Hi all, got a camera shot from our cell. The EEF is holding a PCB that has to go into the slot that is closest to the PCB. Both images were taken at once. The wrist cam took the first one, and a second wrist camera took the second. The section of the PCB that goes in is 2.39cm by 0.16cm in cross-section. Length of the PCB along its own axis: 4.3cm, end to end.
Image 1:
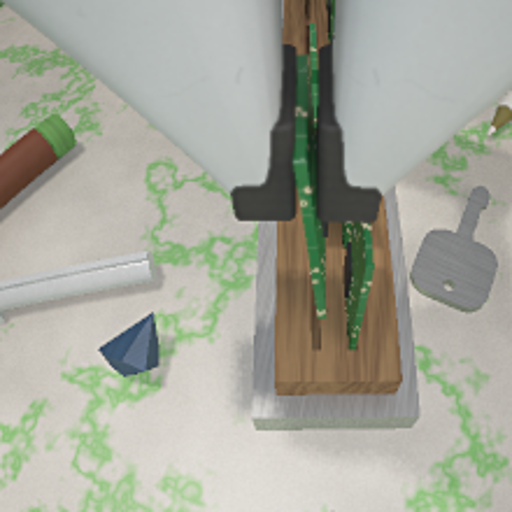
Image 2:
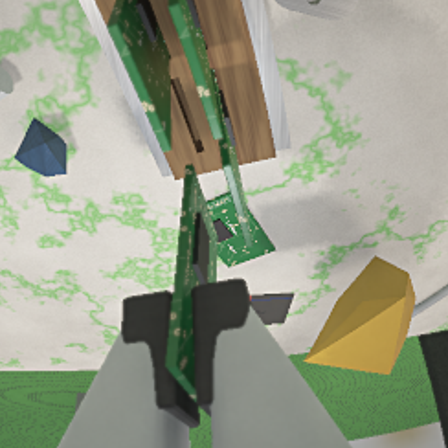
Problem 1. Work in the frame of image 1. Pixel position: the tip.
[322, 266]

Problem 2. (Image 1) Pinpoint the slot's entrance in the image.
[315, 305]

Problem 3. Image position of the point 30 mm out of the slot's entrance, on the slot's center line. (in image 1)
[318, 235]

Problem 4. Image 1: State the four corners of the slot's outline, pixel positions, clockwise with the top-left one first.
[310, 264], [319, 264], [321, 350], [311, 350]

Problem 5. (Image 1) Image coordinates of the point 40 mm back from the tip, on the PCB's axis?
[303, 115]

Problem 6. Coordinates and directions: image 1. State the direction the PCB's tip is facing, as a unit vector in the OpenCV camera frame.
[0.10, 0.36, 0.93]

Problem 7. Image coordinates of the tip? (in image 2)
[203, 203]

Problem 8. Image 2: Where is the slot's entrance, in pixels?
[188, 117]

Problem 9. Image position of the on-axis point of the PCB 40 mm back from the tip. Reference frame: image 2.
[192, 376]

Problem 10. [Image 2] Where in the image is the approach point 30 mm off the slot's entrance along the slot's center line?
[194, 196]

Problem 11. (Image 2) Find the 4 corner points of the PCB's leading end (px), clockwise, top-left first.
[185, 164], [192, 163], [217, 236], [211, 236]

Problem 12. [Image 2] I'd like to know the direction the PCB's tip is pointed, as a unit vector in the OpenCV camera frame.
[0.10, -0.80, 0.59]

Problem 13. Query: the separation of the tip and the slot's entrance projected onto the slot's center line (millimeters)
27 mm

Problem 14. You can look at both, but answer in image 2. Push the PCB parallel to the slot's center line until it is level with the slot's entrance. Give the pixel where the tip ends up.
[196, 133]

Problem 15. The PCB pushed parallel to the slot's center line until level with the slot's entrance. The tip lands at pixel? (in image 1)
[318, 325]

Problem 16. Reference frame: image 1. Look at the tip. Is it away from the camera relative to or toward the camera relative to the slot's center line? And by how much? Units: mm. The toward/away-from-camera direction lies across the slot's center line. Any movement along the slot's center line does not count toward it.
Toward, 5 mm

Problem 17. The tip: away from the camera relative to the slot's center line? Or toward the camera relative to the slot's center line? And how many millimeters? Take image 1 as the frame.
Toward, 5 mm

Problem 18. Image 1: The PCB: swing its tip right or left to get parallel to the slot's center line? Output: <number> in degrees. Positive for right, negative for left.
-6

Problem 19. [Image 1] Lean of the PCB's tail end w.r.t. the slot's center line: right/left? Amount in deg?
Left, 6°

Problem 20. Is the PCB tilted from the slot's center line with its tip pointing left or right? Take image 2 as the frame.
Right

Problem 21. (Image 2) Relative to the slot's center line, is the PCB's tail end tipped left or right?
Left
